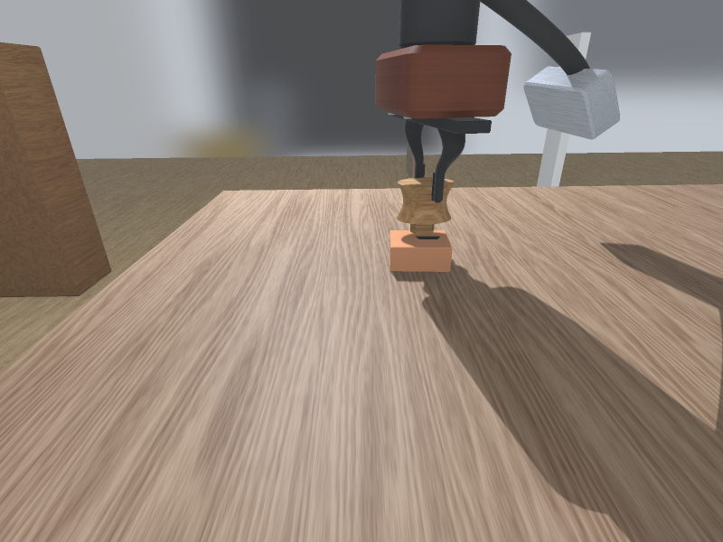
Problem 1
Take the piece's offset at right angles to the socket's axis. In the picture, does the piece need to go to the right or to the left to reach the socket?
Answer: It needs to go to the right.

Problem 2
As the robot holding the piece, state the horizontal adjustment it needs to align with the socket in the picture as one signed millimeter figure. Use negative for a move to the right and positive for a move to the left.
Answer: -3.8 mm

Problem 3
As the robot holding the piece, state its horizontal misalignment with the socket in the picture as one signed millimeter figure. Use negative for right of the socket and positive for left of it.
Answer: +3.8 mm

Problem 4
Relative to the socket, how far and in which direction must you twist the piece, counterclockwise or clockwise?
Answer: Twist it 7° clockwise.

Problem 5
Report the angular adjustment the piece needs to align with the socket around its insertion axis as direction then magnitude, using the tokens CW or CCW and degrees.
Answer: CW 7

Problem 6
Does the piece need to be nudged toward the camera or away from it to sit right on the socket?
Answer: Toward it

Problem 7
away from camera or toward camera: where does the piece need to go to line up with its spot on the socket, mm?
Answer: toward camera, 6.9 mm

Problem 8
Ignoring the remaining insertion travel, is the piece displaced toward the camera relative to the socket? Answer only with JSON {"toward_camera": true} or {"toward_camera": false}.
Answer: {"toward_camera": false}
